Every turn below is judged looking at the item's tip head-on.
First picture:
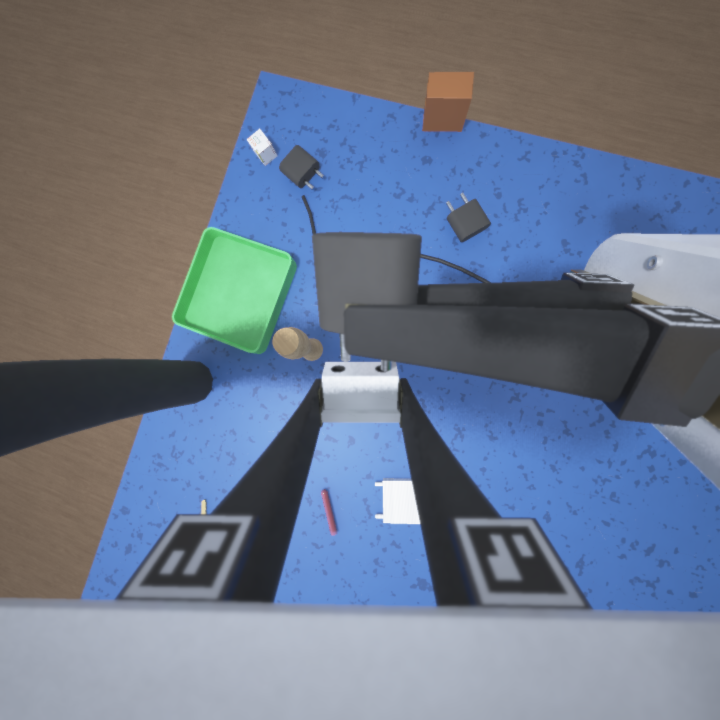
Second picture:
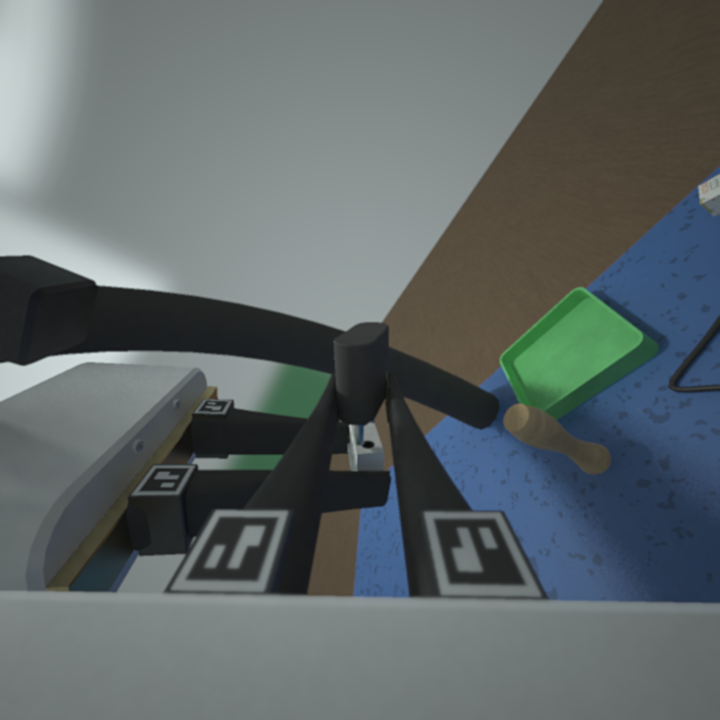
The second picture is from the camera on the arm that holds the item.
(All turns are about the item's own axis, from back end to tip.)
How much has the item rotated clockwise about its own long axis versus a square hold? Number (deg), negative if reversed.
-17
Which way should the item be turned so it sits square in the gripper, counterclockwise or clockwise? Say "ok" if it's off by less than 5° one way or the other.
Clockwise
